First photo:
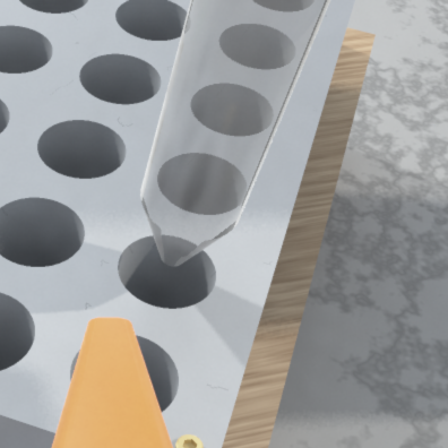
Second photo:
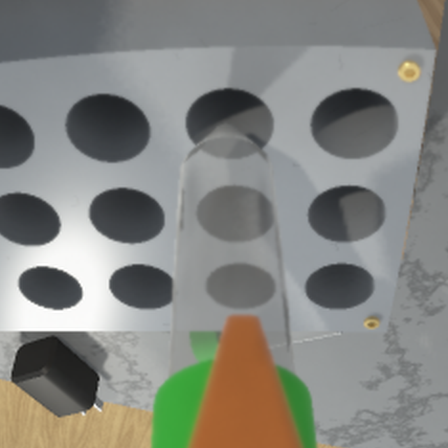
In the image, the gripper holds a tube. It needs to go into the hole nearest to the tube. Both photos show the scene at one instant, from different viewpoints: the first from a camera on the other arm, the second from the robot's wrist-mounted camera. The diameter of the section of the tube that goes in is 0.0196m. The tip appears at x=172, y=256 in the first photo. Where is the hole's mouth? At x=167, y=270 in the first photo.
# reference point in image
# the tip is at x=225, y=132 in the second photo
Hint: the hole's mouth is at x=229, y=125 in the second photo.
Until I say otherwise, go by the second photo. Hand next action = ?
Swing the tube's back end 3° to the left and 6° further from the camera, pivoting on its tip. Shift the tube 1 mm to the right. Then push it straight in.
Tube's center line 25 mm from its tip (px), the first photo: x=200, y=173
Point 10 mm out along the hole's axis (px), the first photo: x=173, y=236
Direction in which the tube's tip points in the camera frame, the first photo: [-0.14, 0.53, 0.83]
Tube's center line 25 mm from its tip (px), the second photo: x=227, y=197
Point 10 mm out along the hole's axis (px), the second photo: x=227, y=151
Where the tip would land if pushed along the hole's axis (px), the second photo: x=226, y=123
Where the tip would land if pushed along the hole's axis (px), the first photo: x=169, y=268
